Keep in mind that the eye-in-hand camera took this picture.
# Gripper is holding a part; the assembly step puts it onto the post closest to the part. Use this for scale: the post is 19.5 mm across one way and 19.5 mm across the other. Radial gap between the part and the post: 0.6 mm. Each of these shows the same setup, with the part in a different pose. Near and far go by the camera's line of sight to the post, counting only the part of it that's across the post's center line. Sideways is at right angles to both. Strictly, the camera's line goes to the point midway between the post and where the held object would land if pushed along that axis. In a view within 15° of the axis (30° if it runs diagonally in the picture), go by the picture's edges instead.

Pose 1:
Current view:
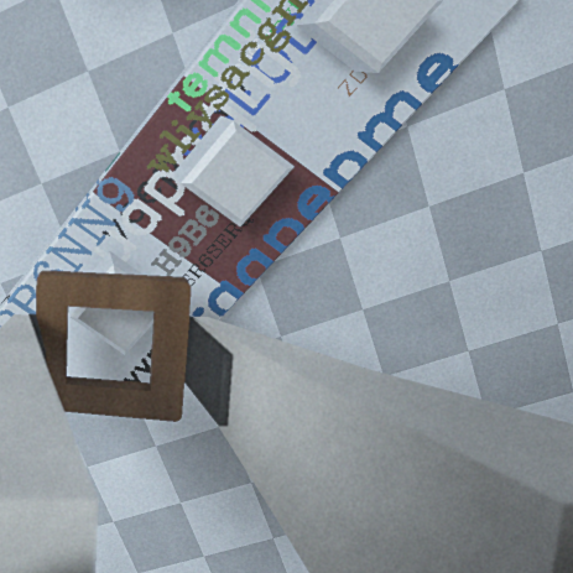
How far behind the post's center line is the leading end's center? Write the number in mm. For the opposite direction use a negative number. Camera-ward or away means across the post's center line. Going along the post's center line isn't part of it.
0.5

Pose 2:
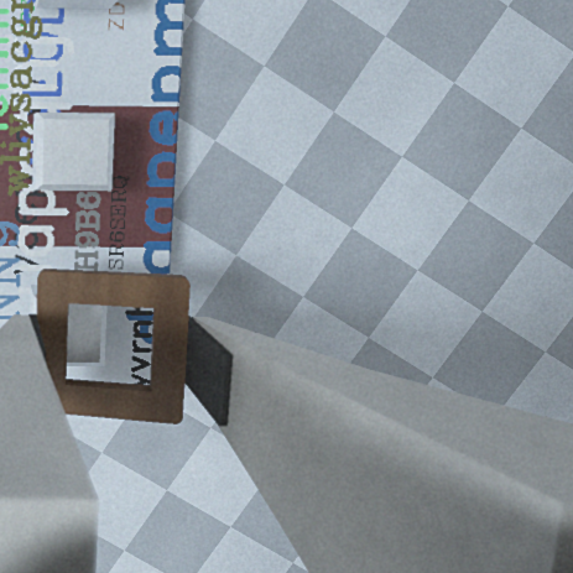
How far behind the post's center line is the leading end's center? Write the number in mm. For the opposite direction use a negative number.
4.3

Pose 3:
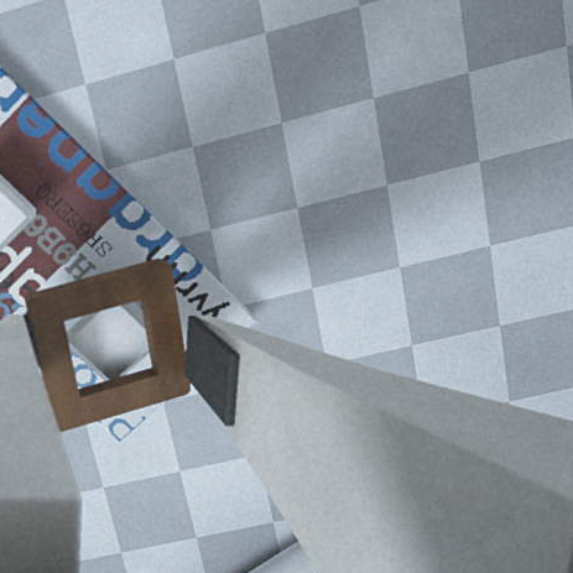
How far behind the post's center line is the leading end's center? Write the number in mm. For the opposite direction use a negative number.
-2.5
